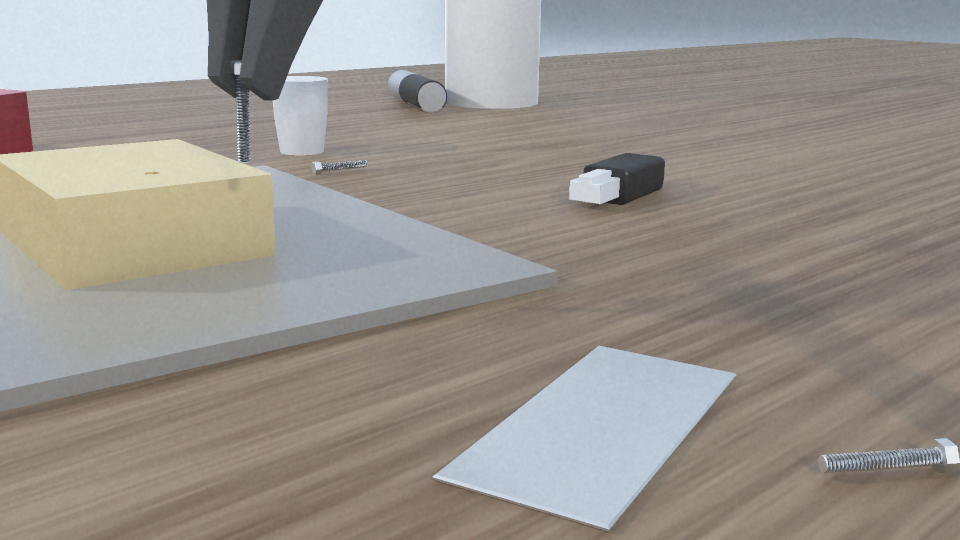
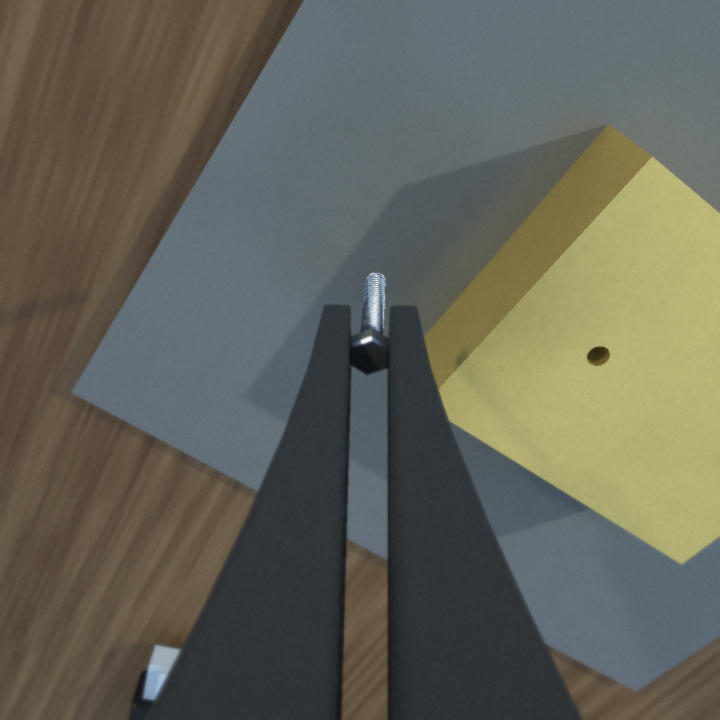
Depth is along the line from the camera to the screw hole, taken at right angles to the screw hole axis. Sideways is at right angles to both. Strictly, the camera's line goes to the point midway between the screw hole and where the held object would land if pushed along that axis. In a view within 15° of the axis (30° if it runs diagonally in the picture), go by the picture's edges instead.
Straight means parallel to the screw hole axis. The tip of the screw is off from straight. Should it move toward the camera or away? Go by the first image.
toward
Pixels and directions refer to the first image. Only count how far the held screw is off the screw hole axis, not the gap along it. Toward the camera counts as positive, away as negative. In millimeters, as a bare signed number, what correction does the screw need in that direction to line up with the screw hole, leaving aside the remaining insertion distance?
-35.0
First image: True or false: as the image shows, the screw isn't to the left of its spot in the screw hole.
True
